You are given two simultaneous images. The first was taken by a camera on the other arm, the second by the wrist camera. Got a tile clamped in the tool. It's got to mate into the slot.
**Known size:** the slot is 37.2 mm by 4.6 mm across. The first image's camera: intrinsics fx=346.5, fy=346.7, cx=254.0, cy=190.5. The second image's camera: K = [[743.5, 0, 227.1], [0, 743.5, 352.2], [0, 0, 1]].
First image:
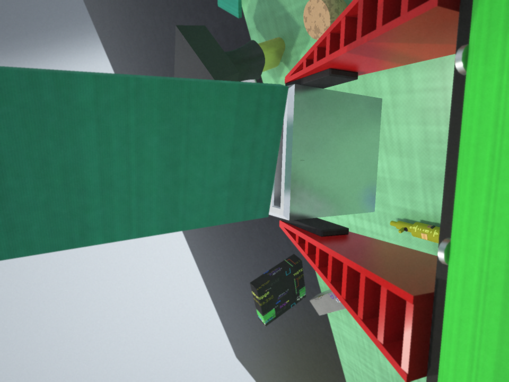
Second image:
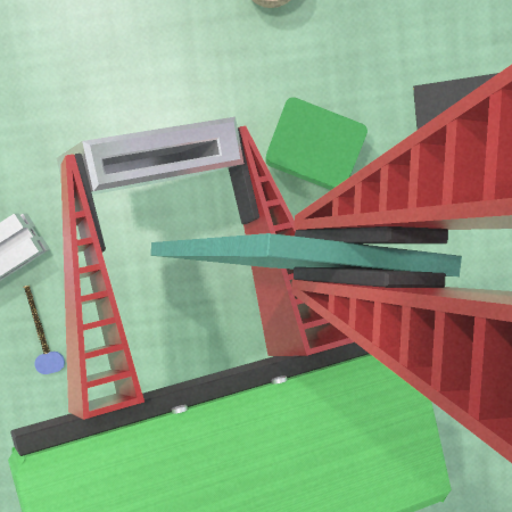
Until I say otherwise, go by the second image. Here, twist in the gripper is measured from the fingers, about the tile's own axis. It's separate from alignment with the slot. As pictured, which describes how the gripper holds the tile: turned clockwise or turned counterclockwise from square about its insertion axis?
It's held turned clockwise from square.
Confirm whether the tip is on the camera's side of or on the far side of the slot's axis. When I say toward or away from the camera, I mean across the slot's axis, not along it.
far side
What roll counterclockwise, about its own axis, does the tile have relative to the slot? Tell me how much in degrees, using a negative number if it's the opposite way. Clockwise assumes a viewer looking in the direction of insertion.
-17
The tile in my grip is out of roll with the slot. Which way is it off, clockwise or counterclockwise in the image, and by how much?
Clockwise, by 17°.
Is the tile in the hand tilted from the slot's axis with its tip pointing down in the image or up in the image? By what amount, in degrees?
2° down
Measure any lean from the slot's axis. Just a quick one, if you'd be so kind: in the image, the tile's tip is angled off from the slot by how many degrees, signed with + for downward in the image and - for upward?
+2°
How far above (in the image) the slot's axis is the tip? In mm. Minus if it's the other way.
-30
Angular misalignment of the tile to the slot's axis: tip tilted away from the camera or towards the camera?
away
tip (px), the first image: [274, 154]
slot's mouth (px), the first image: [277, 158]
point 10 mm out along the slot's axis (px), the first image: [255, 157]
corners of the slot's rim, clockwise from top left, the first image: [276, 108], [283, 107], [279, 207], [272, 205]
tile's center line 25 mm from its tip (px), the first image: [185, 159]
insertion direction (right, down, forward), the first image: [0.85, -0.03, 0.53]
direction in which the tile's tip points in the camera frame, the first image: [0.86, -0.10, 0.50]
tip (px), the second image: [213, 255]
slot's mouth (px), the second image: [163, 156]
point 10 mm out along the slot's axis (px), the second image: [173, 152]
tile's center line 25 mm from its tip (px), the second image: [240, 255]
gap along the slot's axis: 23 mm
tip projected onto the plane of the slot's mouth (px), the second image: [187, 254]
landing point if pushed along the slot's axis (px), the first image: [336, 156]
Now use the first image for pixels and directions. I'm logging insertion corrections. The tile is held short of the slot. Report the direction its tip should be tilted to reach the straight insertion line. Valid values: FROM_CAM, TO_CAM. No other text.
FROM_CAM
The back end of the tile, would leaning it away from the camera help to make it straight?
No
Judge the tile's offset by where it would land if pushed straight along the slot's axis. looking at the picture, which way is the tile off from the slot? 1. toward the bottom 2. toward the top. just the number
2
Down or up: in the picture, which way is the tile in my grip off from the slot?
up
